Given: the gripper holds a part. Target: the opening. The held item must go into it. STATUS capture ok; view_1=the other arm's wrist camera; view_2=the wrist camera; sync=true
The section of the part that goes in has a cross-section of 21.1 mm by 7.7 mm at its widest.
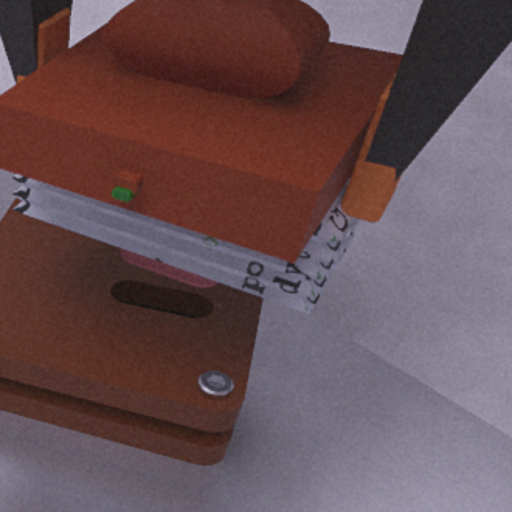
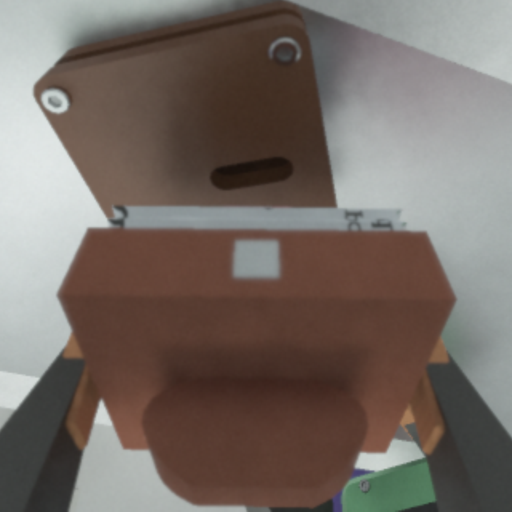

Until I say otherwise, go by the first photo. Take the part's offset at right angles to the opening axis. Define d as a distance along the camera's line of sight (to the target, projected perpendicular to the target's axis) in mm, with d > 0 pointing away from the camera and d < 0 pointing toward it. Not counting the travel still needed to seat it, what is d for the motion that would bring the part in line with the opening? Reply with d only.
4
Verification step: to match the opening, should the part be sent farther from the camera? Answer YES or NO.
YES
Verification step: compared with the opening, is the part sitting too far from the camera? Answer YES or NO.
NO
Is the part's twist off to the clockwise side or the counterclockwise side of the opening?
clockwise
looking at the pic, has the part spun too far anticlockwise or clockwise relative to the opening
clockwise
